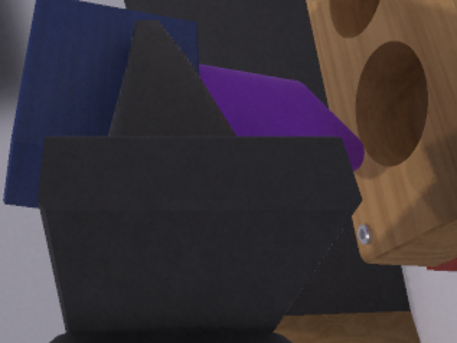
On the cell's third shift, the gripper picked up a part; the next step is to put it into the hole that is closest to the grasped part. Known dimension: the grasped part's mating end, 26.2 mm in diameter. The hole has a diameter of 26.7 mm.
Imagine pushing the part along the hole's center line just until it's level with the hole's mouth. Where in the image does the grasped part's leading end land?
(387, 156)

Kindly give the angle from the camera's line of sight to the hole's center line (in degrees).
59 degrees

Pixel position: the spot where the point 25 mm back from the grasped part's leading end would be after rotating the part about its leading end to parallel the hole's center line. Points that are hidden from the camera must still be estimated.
(237, 146)

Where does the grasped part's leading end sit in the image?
(354, 154)

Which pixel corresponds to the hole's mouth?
(387, 103)

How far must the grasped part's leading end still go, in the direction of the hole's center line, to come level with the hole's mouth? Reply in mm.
7.3 mm

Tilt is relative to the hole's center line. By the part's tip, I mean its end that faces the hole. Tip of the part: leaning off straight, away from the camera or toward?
Away

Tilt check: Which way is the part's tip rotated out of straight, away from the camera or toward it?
The tip is rotated 5° away from the camera.

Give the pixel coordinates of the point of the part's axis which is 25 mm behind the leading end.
(241, 136)

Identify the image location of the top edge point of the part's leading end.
(356, 137)

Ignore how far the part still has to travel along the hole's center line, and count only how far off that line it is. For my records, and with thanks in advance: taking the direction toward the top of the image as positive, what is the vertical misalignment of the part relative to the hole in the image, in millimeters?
-11.2 mm

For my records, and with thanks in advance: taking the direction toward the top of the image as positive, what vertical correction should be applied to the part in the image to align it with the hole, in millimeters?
+11.2 mm

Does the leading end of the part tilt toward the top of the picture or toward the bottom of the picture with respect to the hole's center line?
Down
